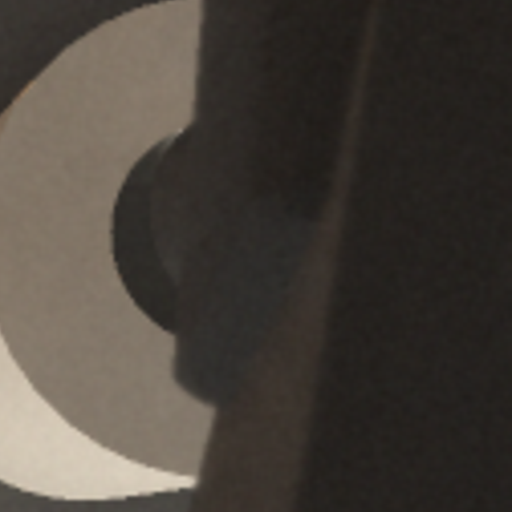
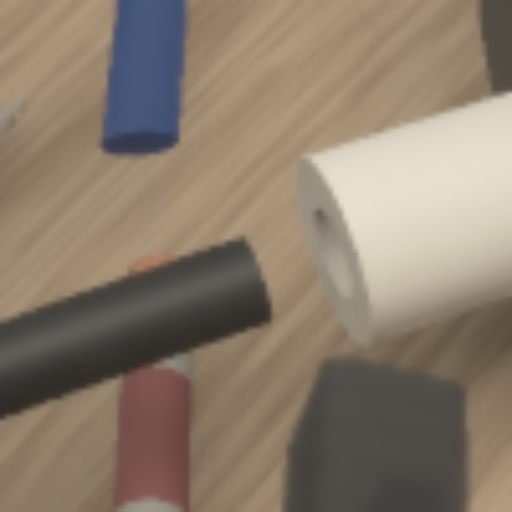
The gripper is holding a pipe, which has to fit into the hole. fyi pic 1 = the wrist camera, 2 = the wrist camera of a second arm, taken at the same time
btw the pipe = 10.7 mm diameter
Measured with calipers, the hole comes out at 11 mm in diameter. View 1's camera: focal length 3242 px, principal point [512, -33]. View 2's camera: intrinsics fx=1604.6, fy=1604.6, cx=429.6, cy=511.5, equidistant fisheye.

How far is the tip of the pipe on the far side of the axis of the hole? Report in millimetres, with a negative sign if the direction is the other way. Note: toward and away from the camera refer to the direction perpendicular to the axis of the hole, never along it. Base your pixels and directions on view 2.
0.0

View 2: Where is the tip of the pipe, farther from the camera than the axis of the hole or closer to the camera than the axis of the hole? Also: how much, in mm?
0.0 mm
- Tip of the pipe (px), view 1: [266, 211]
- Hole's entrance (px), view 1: [224, 233]
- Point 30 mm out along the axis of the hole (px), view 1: [372, 156]
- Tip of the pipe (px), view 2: [255, 279]
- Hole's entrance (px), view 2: [332, 252]
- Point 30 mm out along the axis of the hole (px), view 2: [91, 337]
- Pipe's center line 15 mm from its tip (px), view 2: [134, 322]
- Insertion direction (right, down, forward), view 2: [0.91, -0.35, 0.22]
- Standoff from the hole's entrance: 9.7 mm
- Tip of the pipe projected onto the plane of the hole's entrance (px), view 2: [332, 253]
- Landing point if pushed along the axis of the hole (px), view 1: [224, 233]

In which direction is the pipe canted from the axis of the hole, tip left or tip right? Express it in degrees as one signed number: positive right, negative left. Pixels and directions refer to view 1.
0
